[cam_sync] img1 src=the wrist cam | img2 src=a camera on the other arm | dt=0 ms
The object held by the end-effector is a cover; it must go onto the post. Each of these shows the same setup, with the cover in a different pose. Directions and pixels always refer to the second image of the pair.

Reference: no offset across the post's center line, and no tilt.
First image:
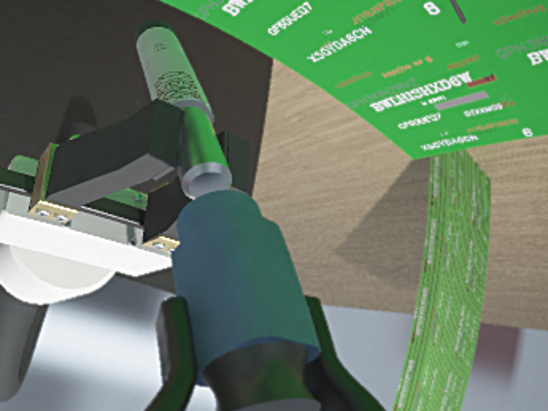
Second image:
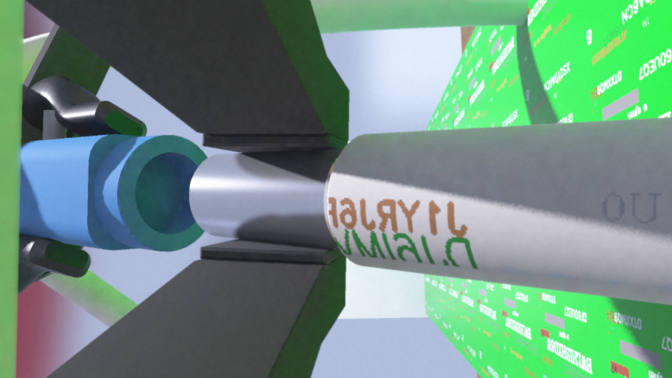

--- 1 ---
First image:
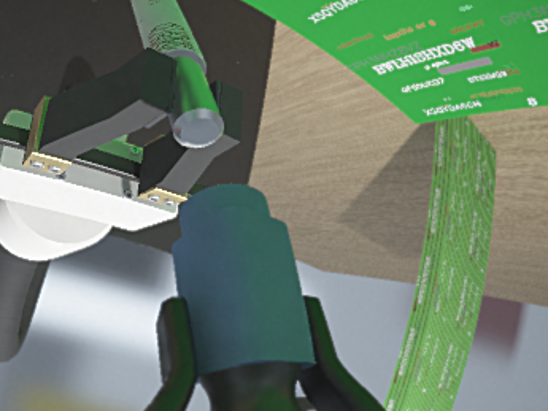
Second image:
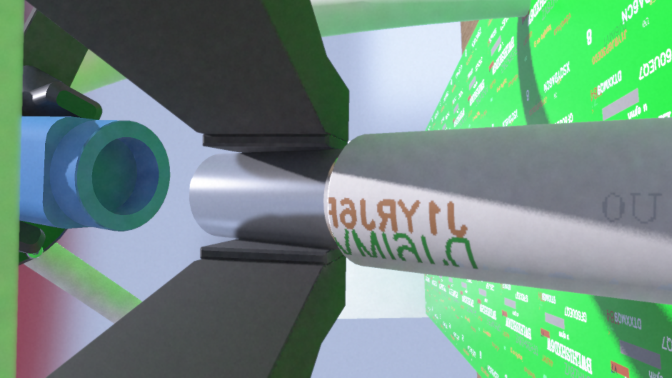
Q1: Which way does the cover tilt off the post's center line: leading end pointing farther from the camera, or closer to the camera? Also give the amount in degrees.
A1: 6.6° farther
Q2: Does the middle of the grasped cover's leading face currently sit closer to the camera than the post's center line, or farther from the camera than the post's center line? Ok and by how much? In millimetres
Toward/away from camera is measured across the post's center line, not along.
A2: 2.6 mm closer
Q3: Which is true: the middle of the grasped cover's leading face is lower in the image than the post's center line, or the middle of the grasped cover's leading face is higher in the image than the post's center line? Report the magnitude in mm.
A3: 3.5 mm higher
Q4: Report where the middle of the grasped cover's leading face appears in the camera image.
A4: [127, 176]
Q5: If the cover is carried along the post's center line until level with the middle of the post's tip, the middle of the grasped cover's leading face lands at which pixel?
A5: [206, 176]

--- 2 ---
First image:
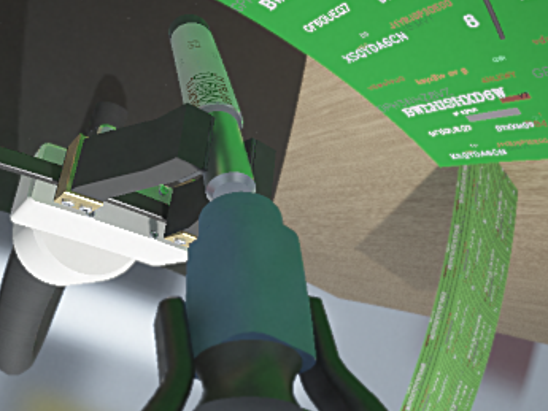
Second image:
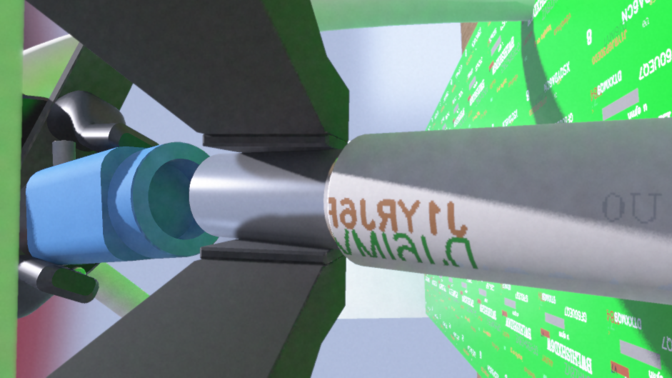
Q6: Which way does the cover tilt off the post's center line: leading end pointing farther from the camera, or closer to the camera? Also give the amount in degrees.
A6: 0.9° closer
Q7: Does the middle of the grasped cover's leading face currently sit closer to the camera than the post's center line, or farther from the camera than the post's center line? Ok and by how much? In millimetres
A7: 2.3 mm farther
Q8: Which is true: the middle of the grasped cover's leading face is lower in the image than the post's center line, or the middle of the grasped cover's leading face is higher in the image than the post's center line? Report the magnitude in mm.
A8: 1.1 mm lower
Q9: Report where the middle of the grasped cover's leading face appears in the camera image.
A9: [184, 198]
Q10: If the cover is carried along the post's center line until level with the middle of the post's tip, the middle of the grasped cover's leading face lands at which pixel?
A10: [226, 200]
